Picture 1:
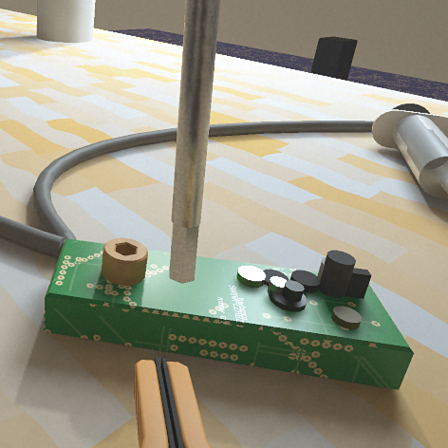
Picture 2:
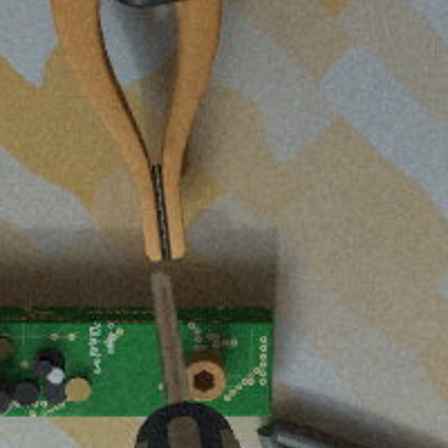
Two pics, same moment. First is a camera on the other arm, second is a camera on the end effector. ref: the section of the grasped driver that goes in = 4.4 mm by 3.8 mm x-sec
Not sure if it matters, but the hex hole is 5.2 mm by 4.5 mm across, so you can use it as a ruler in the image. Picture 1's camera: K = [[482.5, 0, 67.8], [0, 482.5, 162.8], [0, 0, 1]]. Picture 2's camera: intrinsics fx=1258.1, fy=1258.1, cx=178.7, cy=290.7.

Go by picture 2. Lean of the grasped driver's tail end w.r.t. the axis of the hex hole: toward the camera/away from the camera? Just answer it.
away
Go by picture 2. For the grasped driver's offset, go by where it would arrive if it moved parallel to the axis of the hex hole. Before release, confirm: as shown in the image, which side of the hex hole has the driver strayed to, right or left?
Left
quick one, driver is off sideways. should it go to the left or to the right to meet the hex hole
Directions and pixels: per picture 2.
to the right
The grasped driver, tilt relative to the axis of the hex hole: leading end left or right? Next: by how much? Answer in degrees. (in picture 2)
left, 4°
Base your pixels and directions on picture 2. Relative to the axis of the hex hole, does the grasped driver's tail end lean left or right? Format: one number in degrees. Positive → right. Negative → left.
4
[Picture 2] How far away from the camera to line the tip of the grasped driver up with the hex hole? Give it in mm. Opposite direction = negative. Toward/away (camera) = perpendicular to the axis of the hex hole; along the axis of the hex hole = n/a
28.1
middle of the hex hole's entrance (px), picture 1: (125, 248)
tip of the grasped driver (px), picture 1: (181, 276)
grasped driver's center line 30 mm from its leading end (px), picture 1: (195, 92)
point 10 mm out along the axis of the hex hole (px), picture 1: (129, 210)
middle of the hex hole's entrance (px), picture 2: (204, 380)
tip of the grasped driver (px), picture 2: (160, 280)
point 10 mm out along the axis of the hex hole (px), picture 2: (205, 397)
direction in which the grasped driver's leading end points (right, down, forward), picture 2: [-0.06, -0.34, 0.94]
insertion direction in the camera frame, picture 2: [0.00, -0.30, 0.95]
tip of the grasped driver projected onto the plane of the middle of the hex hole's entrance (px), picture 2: (161, 262)
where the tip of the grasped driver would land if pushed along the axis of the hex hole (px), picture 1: (170, 343)
